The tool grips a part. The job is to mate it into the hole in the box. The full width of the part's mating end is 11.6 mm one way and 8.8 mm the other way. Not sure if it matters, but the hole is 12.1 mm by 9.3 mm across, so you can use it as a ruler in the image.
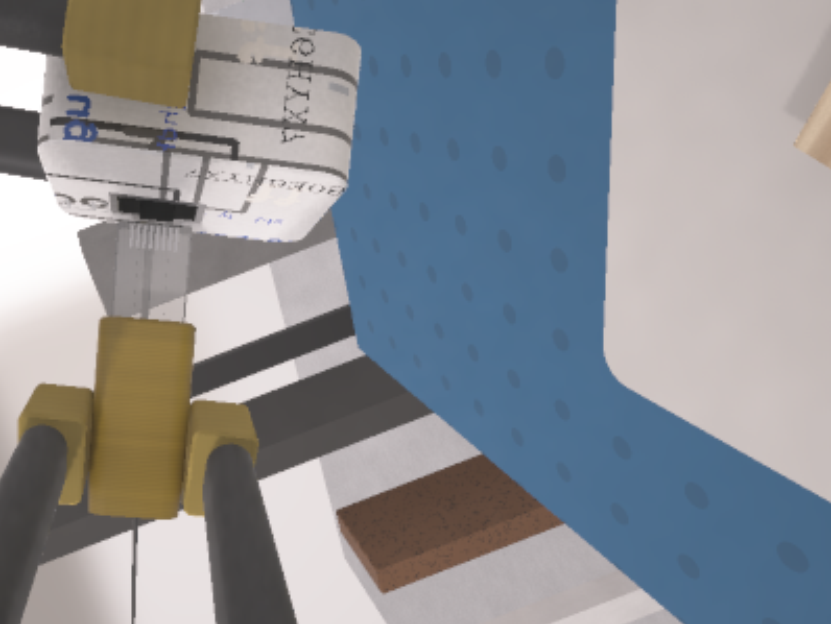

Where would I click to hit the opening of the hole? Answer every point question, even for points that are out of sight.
[157, 208]
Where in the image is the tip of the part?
[155, 227]
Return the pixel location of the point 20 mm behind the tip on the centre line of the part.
[145, 353]
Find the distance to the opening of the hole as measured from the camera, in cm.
11.0 cm
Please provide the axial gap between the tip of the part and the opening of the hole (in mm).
2
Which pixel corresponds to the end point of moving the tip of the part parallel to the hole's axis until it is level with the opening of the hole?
[156, 216]
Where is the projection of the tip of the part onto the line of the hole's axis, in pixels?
[156, 220]
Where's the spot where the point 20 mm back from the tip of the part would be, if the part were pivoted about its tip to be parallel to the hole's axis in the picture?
[142, 352]
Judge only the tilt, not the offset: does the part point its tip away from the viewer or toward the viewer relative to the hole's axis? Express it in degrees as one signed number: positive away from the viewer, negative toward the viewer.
-4
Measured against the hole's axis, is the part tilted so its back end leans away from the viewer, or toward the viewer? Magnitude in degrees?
4 deg away
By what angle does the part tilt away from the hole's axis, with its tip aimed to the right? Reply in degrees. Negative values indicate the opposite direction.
-1
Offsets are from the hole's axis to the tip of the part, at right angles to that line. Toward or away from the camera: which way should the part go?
Toward the camera
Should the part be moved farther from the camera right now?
No
